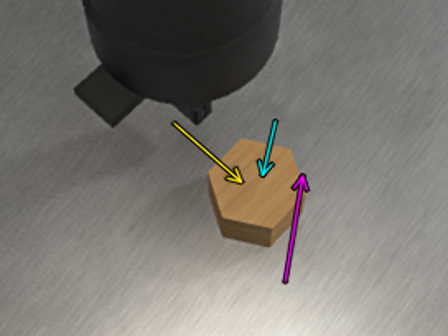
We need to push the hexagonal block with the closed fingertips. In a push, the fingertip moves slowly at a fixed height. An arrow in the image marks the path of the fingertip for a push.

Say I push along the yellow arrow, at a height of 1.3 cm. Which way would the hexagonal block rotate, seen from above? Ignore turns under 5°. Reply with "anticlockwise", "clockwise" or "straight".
straight
